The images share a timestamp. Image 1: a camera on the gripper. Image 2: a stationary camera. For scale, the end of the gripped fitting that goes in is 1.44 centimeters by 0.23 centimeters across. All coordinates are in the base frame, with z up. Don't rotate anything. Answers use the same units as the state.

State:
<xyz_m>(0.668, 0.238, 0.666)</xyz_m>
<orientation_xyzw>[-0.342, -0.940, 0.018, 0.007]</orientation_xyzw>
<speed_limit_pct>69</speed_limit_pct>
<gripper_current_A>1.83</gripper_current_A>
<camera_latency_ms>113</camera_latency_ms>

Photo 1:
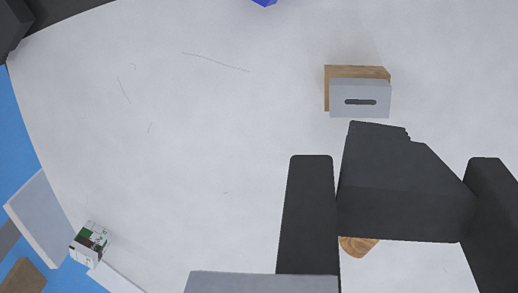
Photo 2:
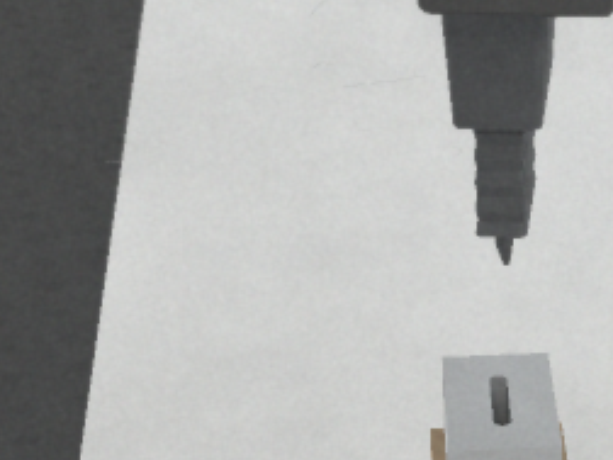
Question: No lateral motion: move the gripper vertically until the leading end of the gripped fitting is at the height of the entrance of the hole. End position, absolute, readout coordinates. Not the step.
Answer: (0.668, 0.238, 0.645)
